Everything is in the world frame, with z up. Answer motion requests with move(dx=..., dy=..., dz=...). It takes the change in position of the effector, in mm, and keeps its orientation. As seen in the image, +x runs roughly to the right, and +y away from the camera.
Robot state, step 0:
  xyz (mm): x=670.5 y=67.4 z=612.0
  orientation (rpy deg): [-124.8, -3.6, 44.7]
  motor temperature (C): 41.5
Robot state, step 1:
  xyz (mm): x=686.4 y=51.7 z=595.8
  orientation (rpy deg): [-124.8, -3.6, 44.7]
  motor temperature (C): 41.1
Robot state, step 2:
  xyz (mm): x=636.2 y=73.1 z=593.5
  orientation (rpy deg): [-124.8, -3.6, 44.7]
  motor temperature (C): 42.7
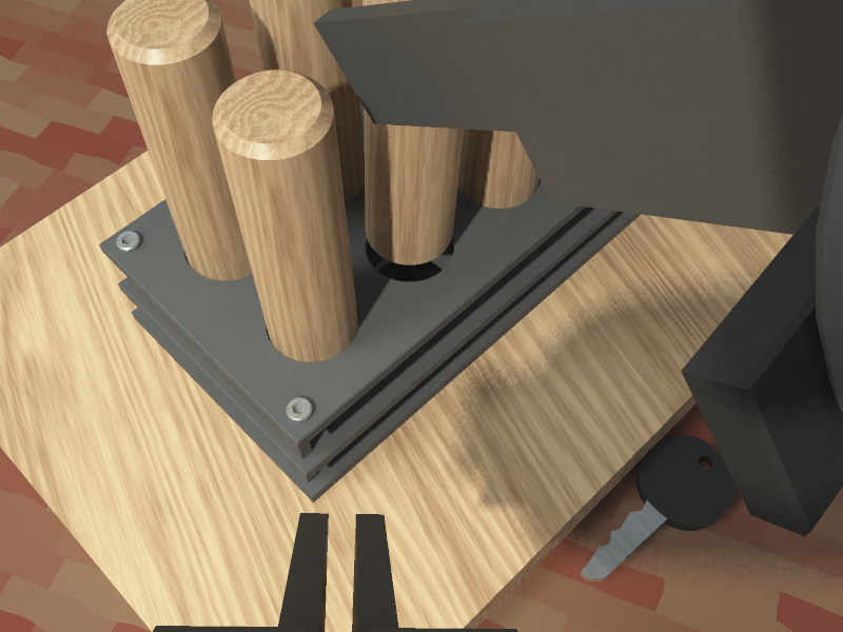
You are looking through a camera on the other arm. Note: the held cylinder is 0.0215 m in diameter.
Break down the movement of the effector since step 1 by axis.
x=-50.2 y=21.4 z=-2.3
